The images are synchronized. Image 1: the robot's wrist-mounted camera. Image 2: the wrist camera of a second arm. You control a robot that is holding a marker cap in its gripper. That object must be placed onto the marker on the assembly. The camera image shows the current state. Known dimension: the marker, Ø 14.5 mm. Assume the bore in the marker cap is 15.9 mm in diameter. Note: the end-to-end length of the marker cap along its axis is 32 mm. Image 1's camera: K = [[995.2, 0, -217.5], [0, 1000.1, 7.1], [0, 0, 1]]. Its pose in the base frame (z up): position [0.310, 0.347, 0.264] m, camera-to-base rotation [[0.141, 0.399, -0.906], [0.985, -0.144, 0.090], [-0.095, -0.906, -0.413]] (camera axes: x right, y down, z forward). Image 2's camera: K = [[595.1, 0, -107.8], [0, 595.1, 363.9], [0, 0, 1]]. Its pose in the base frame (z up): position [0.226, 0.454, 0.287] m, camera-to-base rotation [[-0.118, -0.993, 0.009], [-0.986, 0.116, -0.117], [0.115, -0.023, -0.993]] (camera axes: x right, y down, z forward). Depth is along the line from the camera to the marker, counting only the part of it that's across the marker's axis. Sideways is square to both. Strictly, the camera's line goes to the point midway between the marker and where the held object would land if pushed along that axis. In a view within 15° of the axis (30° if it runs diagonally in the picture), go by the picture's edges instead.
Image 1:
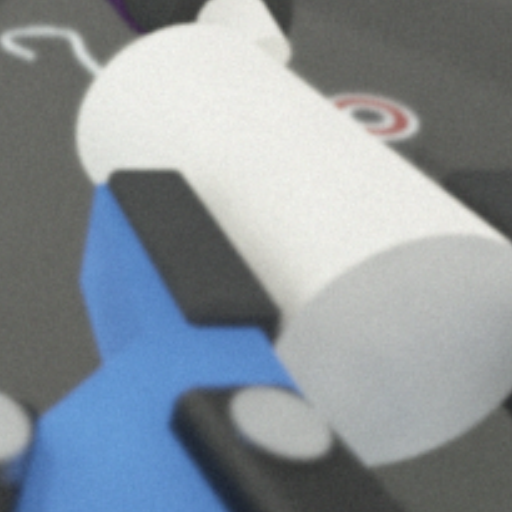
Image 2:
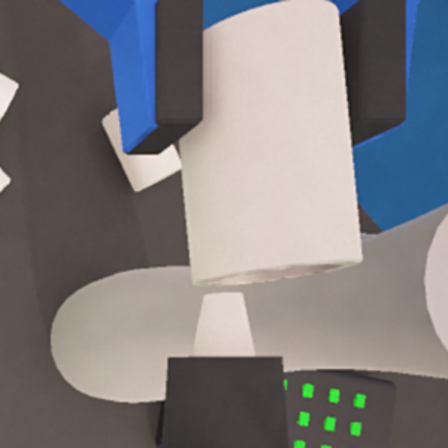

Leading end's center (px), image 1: x=175, y=116
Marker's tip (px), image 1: x=267, y=56
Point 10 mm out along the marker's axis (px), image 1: x=320, y=105
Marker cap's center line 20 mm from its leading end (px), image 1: x=298, y=243
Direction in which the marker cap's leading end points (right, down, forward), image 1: [-0.12, -0.39, 0.91]
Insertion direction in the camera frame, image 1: [-0.02, -0.39, 0.92]
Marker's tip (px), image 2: x=222, y=294
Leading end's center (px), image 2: x=272, y=275
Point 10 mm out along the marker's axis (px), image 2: x=222, y=217
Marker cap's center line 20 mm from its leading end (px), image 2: x=258, y=130
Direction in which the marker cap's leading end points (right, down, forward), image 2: [0.10, 1.00, 0.00]
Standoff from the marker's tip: 3.2 mm
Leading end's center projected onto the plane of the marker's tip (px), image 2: x=272, y=298
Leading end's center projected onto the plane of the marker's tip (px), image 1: x=162, y=100
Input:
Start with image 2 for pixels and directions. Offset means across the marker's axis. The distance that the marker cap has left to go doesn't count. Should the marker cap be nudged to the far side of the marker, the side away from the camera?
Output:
No
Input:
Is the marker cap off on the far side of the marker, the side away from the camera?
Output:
Yes
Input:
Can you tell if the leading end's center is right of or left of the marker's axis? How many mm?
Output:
5.6 mm right
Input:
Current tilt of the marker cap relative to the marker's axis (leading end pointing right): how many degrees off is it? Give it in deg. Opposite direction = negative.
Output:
5
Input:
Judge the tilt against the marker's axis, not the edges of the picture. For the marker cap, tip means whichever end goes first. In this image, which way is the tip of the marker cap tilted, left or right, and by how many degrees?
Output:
Right, 5 degrees
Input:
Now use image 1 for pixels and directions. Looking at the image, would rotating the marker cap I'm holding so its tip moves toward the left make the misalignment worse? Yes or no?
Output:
Yes
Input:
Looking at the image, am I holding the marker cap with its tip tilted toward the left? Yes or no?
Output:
Yes
